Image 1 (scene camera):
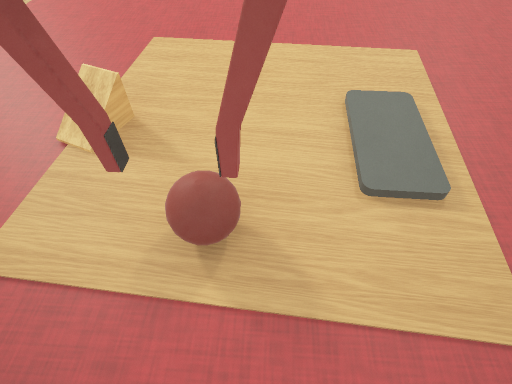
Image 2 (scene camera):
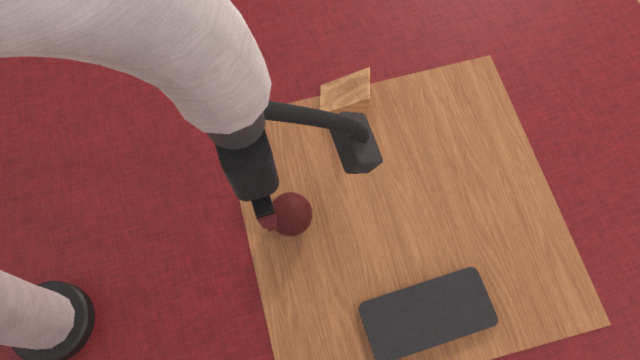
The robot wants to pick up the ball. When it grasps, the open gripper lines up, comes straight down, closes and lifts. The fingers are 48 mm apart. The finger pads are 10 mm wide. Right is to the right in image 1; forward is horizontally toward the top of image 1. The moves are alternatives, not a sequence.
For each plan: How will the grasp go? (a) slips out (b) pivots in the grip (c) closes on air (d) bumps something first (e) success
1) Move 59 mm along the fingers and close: a
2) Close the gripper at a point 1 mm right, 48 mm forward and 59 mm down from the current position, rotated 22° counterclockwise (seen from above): a
